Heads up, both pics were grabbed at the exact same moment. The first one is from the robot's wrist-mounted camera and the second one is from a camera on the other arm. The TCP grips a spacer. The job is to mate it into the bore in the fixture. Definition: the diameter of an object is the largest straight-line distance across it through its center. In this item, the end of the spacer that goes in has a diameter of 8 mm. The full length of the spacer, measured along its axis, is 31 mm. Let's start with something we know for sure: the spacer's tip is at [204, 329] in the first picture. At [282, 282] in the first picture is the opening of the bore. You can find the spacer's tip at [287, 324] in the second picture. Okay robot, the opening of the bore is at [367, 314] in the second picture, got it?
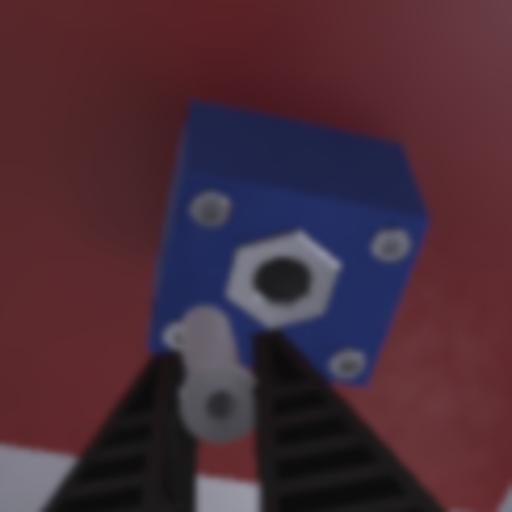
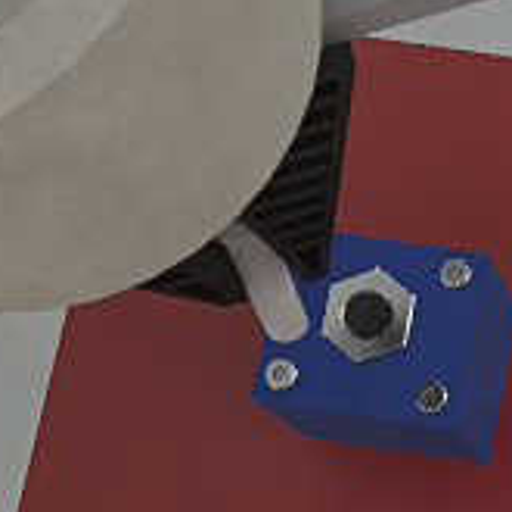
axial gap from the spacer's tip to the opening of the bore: 8 mm
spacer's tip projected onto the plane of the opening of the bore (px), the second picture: [301, 337]
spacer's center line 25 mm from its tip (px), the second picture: [248, 237]
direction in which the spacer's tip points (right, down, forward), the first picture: [-0.09, -0.39, 0.91]
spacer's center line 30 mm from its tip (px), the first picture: [220, 402]
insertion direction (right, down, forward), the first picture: [0.00, -0.65, 0.76]
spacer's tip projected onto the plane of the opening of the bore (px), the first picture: [205, 302]
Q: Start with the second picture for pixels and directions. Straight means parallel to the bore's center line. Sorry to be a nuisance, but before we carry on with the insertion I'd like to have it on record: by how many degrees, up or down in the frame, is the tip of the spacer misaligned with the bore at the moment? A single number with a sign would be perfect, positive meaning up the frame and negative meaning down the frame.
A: -17°
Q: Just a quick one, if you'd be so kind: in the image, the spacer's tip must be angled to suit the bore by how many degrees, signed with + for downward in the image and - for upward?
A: -17°
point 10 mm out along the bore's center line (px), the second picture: [350, 296]
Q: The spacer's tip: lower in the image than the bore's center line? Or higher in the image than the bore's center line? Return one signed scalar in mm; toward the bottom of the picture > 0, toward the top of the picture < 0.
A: 5
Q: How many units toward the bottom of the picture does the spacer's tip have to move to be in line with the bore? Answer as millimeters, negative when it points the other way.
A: -5
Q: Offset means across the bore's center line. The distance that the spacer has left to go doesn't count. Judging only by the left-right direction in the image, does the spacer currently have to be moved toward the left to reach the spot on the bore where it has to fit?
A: No
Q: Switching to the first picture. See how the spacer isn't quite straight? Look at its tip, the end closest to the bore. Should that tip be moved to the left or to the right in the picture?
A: Right
